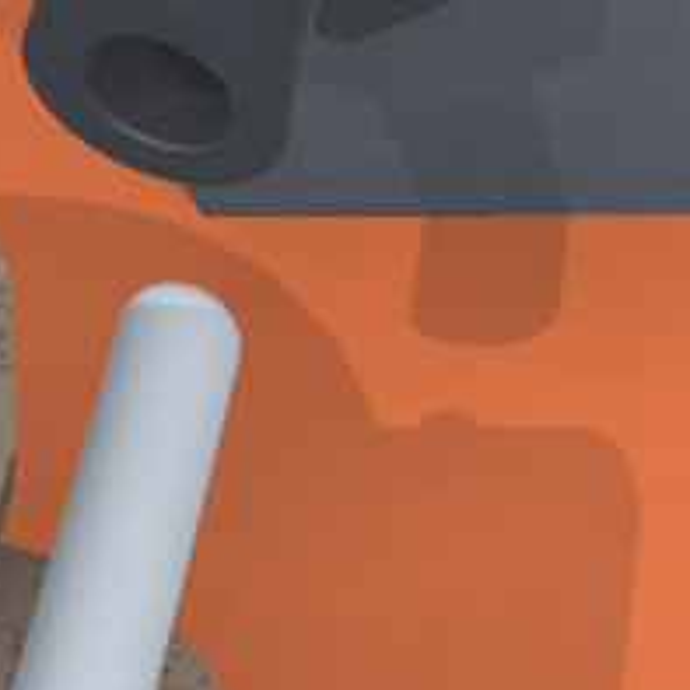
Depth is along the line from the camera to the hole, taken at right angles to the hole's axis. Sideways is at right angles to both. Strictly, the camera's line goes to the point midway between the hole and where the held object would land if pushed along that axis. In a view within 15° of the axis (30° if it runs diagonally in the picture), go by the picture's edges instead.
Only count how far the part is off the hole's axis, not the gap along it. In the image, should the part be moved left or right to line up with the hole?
Left
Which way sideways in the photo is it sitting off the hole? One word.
right
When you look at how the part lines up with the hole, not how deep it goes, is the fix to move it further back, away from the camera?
No
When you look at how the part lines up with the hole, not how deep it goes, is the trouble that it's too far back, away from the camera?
Yes
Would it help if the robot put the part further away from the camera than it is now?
No
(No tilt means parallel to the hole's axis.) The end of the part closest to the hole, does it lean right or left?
It leans right.
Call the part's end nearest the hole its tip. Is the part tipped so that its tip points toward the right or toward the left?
Its tip points toward the right.
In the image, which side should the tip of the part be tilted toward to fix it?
Left
